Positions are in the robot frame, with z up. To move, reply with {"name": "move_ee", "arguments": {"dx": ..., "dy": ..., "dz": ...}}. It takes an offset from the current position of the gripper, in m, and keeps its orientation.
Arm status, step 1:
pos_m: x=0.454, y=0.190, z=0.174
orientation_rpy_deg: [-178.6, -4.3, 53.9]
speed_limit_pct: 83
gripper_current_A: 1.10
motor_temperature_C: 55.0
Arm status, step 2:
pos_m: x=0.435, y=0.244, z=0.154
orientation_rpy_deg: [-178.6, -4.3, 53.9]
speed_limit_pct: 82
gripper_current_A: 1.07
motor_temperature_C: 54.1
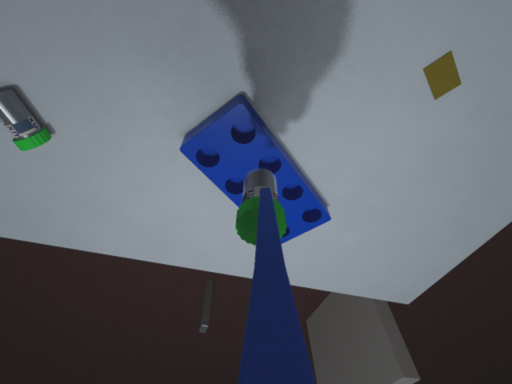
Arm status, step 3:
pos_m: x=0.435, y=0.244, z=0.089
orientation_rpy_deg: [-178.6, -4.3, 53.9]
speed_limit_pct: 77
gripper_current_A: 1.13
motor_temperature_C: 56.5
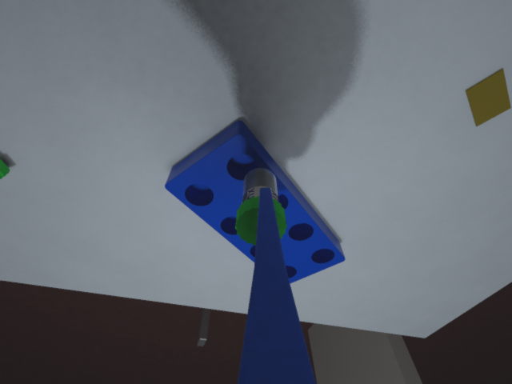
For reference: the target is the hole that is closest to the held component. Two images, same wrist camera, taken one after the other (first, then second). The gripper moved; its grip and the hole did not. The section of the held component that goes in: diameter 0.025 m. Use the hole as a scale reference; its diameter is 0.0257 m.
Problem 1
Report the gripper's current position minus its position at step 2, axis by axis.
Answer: x=0.000, y=0.000, z=-0.065

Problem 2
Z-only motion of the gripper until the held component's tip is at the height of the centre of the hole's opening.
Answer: {"name": "move_ee", "arguments": {"dx": 0.000, "dy": 0.000, "dz": -0.021}}
